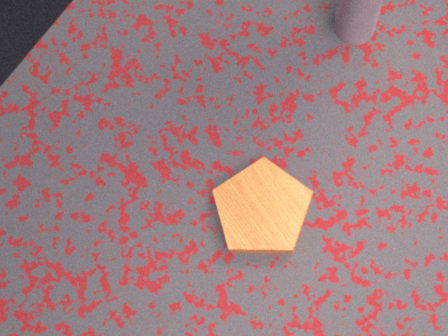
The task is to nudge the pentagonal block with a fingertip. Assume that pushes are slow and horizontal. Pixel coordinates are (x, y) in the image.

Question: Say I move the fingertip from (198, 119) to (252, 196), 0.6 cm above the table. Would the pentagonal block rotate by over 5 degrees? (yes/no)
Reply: no
